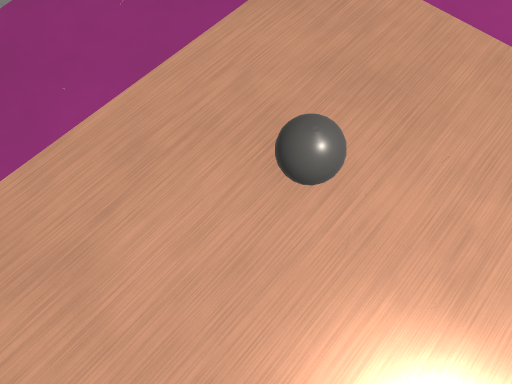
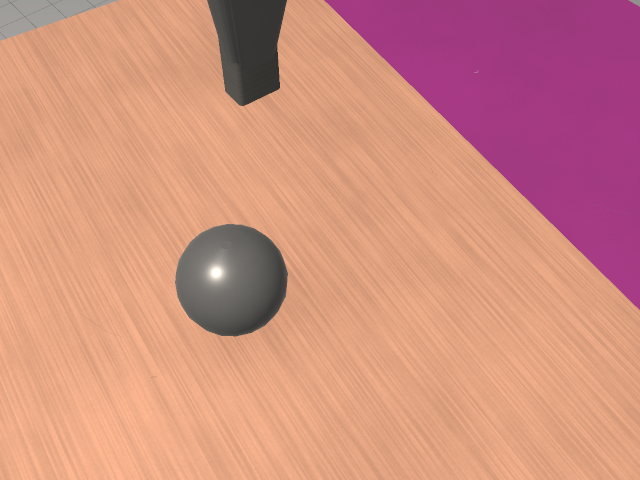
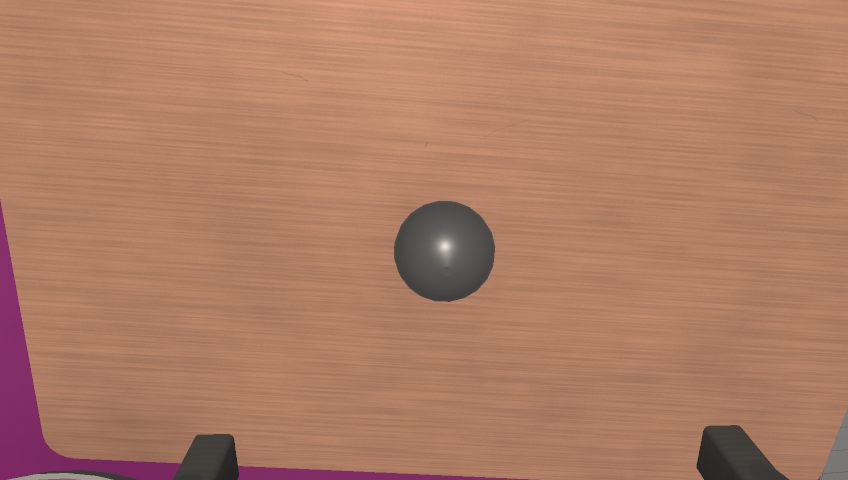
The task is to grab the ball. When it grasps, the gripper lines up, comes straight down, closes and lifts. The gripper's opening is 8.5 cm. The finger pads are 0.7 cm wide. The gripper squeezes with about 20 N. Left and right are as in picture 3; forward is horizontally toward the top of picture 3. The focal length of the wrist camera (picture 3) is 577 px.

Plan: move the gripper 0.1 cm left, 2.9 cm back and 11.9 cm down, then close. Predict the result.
A finger catches its edge, and pushes it aside.
